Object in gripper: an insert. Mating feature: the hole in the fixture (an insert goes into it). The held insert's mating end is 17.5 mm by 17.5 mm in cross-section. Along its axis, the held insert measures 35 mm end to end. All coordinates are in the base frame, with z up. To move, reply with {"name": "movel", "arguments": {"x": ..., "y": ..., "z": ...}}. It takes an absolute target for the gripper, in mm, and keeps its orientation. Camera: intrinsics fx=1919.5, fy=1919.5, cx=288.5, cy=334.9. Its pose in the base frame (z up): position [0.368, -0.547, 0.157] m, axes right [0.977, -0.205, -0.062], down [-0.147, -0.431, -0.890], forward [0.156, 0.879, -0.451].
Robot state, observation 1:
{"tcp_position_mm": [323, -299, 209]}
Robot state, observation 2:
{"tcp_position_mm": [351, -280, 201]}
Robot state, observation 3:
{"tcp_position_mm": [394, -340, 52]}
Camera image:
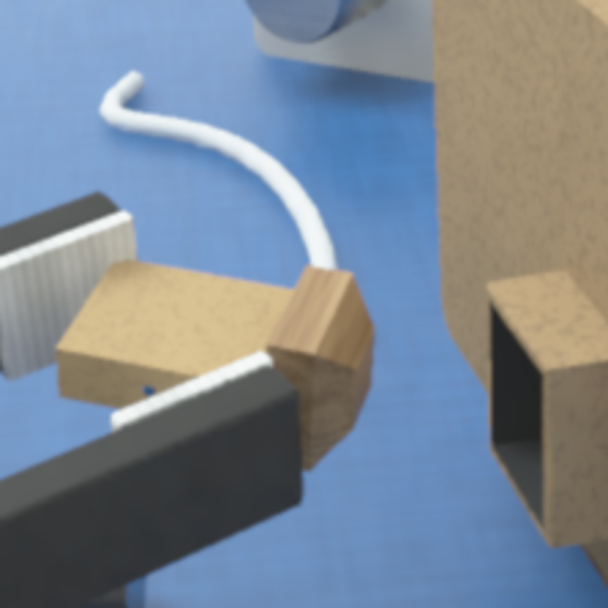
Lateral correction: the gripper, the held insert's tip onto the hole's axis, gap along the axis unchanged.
{"name": "movel", "arguments": {"x": 394, "y": -354, "z": 52}}
